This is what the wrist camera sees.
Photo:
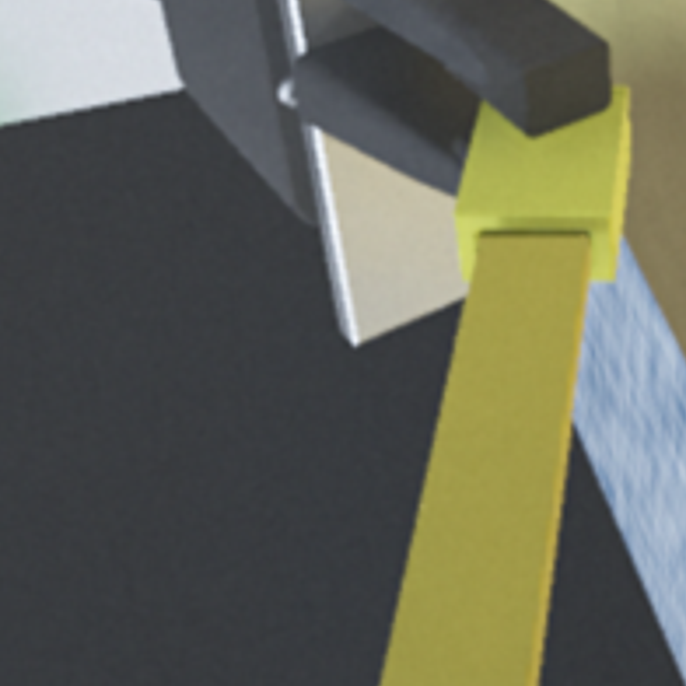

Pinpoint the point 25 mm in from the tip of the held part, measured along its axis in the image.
(507, 415)

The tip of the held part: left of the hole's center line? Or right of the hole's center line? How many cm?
0.0 cm

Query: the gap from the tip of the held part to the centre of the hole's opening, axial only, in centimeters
0.3

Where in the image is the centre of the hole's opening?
(535, 249)

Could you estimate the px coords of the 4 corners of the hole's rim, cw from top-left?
(478, 232), (589, 232), (591, 266), (482, 266)

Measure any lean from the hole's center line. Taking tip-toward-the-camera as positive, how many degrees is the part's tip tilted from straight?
3 degrees

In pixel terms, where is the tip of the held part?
(536, 251)

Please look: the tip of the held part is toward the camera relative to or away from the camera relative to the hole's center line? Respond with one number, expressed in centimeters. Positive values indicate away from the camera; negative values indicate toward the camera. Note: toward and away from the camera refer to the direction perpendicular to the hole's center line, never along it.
-0.2

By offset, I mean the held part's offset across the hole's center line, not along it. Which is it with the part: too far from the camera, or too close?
Too close to the camera, 2 mm.

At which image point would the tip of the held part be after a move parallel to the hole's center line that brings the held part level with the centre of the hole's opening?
(539, 233)

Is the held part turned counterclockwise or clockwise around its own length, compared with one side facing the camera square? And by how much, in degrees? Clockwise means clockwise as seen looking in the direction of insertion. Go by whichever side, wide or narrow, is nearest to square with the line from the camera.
13° counterclockwise

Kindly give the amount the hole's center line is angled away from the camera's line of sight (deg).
38

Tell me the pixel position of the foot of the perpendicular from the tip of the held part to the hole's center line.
(532, 267)

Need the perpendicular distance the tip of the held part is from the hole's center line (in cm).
0.2
